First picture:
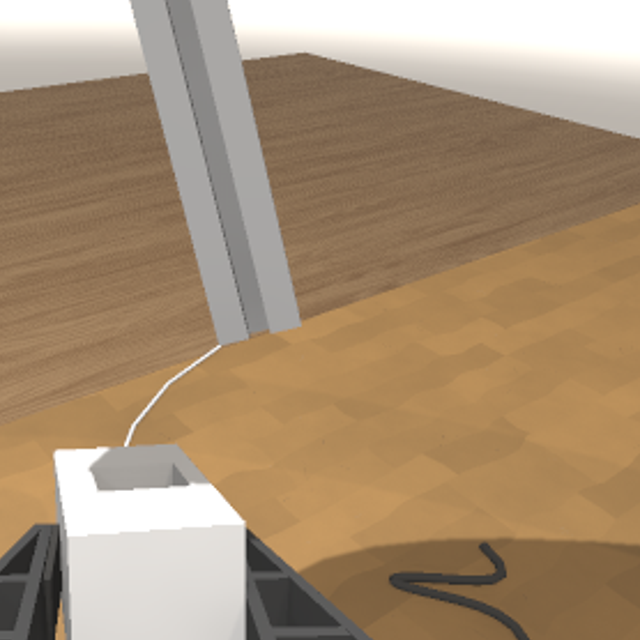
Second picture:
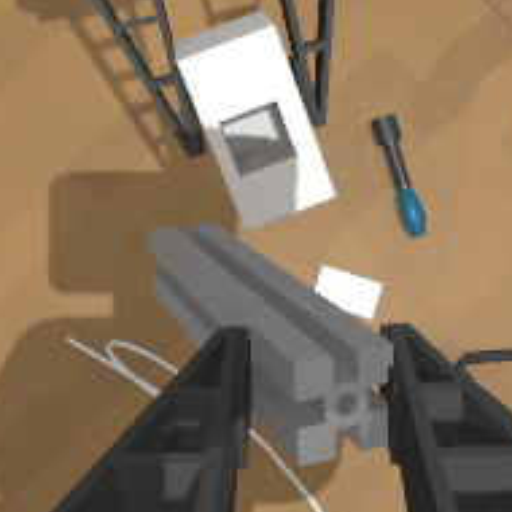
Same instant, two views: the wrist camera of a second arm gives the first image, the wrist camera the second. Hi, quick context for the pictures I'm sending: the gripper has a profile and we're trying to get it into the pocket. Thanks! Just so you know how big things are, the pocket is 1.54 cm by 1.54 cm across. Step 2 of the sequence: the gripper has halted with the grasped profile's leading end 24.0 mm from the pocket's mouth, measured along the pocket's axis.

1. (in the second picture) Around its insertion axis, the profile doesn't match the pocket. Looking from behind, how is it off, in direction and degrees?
Clockwise by 19°

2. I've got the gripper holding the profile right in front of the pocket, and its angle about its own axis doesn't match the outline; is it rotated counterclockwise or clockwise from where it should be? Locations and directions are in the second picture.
It's rotated 19° clockwise from where it should be.

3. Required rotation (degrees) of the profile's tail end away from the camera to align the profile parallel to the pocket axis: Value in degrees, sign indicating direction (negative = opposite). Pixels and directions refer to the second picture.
+5

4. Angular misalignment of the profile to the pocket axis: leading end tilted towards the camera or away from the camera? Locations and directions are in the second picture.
away

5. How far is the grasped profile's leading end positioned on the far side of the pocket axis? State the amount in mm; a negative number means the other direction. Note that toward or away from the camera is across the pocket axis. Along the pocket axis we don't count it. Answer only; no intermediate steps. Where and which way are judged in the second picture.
+16.4

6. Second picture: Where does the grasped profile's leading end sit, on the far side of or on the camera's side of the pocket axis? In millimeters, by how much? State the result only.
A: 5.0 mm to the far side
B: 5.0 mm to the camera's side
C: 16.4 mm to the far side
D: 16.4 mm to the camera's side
C

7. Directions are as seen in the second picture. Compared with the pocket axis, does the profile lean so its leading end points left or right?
left

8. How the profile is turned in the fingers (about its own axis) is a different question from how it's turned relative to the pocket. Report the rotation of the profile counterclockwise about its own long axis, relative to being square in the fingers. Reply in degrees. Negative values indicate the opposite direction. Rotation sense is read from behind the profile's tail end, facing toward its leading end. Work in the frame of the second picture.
+1

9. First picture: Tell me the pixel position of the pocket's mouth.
(137, 476)

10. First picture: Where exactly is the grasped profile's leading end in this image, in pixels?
(260, 327)

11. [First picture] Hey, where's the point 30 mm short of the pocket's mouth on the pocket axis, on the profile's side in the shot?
(133, 302)

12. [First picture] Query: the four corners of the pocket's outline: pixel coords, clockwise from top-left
(89, 467), (172, 462), (190, 486), (98, 492)

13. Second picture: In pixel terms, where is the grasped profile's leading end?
(183, 257)

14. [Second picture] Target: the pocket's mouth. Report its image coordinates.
(258, 139)

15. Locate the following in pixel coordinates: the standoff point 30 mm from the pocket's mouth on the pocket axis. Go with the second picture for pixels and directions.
(273, 175)

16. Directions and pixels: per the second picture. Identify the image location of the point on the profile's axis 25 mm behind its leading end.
(215, 286)

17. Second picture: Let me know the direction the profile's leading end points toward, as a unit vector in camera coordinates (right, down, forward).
[-0.39, -0.16, 0.91]

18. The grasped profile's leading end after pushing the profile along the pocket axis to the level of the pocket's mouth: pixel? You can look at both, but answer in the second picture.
(180, 220)

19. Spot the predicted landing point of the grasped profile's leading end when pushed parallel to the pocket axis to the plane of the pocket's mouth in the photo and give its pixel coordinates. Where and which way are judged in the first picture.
(259, 450)
